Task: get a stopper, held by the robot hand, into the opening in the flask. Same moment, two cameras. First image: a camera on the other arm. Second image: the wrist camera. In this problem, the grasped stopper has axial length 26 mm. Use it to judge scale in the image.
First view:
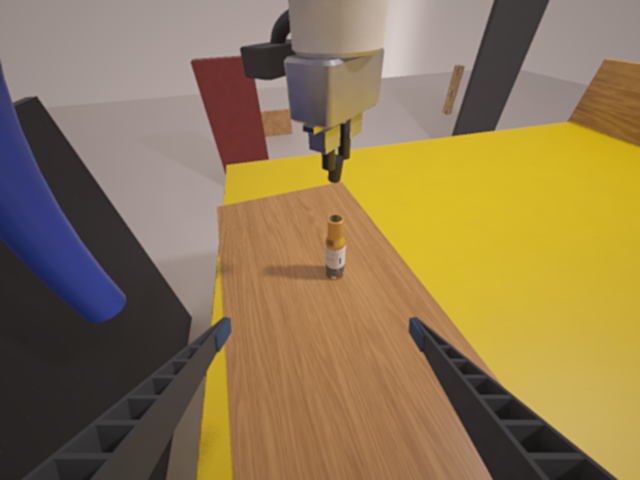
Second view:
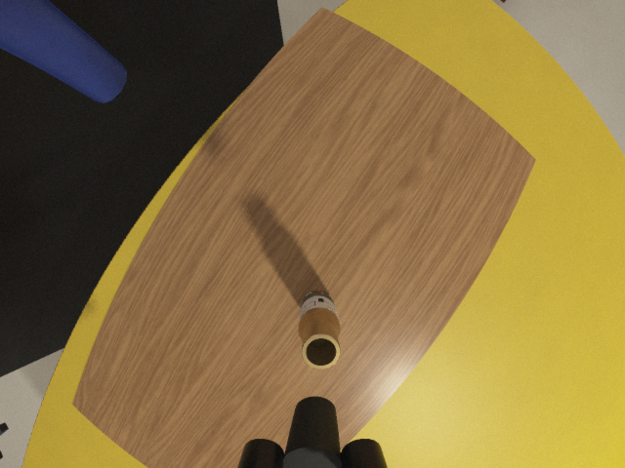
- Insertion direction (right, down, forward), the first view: [0.03, 0.73, 0.68]
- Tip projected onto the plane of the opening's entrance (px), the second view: (314, 352)
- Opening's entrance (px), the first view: (335, 218)
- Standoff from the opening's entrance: 57.7 mm
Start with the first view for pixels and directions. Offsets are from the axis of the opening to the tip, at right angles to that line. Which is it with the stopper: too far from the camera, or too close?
Too close to the camera, 2.9 mm.
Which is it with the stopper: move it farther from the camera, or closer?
Move it farther from the camera, 2.9 mm.
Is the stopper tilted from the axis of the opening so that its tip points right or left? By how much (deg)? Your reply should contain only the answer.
4° left
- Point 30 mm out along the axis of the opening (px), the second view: (322, 377)
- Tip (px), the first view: (334, 179)
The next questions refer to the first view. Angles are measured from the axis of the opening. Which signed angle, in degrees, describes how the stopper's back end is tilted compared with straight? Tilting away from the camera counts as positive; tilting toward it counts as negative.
-6°
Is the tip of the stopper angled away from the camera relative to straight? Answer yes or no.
yes
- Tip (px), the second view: (315, 411)
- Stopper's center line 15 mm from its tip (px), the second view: (313, 440)
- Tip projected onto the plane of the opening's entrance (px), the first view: (333, 219)
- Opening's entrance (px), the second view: (321, 352)
